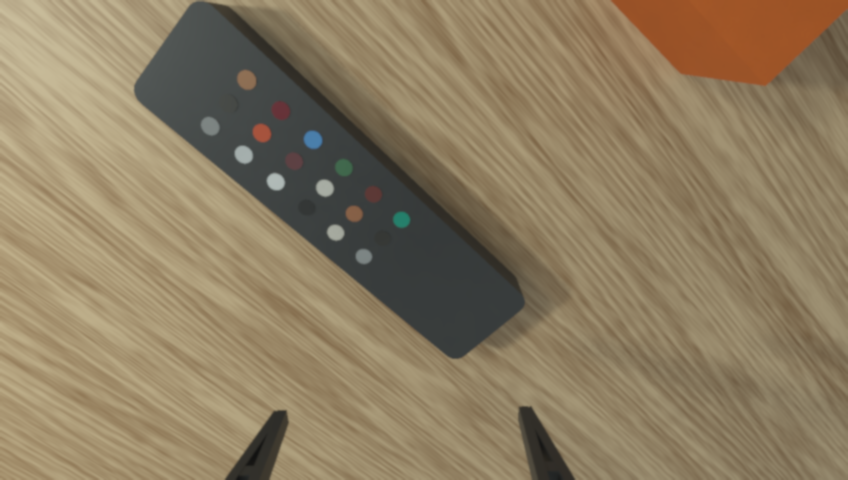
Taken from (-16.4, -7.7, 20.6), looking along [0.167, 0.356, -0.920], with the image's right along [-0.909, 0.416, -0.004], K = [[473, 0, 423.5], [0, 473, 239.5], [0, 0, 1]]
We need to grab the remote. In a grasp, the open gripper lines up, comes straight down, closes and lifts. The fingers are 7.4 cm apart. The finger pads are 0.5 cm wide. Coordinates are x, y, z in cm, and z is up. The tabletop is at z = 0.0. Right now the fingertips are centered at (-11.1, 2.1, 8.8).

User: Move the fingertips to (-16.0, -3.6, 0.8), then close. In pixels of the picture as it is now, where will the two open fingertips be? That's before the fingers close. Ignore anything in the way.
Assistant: (371, 141) and (548, 137)

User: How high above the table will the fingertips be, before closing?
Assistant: 0.8 cm

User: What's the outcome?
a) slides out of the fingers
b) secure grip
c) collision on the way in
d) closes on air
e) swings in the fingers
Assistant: c

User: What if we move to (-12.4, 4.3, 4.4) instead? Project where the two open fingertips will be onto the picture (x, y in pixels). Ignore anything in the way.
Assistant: (371, 364) and (547, 361)

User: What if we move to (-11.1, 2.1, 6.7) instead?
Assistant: (303, 373) and (507, 369)
